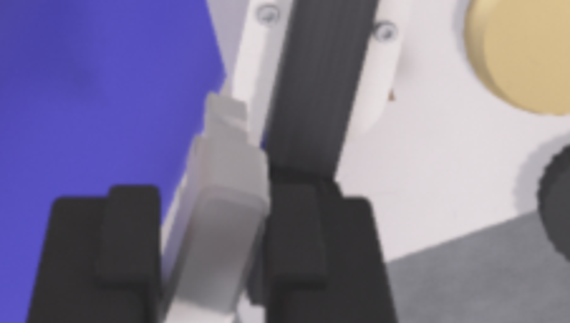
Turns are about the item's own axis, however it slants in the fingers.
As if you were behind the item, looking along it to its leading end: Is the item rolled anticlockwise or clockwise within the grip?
clockwise
